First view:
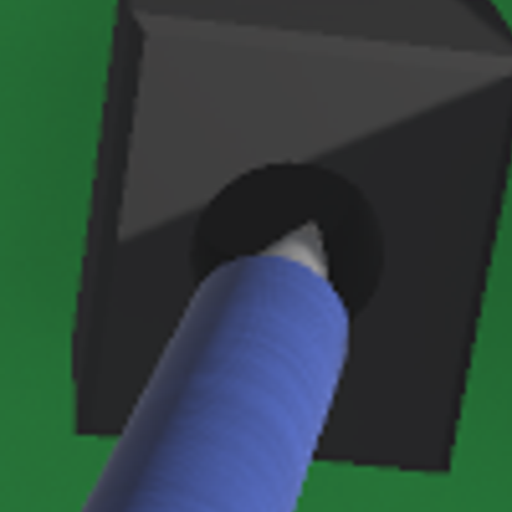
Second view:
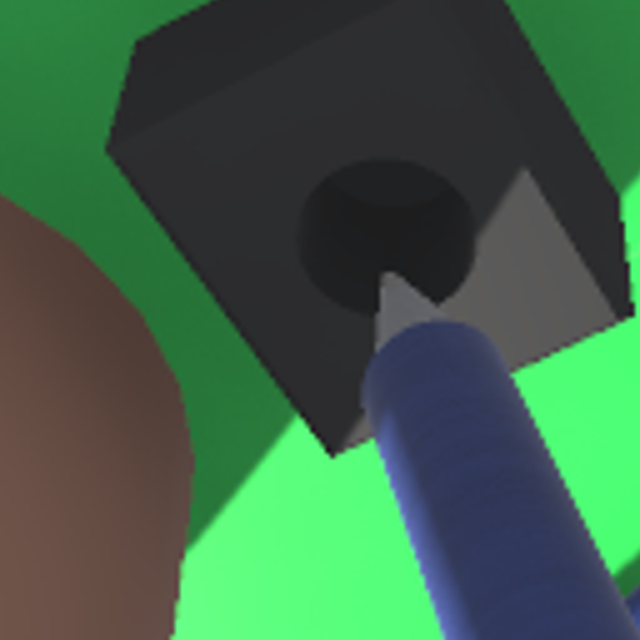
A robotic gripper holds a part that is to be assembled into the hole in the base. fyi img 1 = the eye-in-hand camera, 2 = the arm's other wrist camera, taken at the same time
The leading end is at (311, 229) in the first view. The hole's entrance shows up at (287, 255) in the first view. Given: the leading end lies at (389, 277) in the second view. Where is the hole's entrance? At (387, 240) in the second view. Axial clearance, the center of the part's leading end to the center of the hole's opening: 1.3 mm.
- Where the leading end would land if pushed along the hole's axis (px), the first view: (310, 225)
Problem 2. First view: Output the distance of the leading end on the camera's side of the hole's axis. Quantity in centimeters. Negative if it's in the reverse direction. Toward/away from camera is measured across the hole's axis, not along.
0.25
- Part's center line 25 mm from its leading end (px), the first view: (275, 314)
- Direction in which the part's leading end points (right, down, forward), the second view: [-0.26, -0.45, 0.86]
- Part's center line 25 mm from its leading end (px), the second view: (428, 369)
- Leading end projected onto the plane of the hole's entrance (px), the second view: (389, 271)
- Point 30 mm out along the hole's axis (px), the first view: (316, 364)
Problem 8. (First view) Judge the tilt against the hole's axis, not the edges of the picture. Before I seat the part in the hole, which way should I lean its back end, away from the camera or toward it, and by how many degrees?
Away from the camera, by 4 degrees.
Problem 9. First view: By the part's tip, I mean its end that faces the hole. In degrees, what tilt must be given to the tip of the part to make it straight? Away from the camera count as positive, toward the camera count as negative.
-4°
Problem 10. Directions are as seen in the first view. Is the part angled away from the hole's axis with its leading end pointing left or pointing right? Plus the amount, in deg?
Right, 13°
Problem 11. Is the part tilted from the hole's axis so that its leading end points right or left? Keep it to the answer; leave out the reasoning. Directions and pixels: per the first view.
Right
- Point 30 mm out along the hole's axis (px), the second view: (379, 388)
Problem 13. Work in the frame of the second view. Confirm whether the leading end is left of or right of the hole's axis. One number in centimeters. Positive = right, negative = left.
0.04
